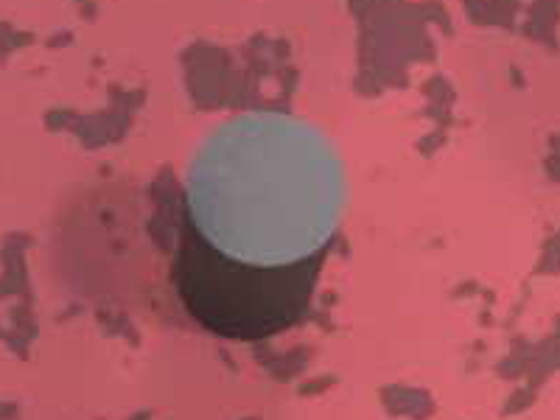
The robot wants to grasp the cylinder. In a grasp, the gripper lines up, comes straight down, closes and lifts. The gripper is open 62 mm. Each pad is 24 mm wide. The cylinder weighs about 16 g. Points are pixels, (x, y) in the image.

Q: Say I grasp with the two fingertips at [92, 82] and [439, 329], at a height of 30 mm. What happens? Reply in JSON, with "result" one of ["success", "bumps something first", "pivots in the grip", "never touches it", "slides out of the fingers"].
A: {"result": "success"}
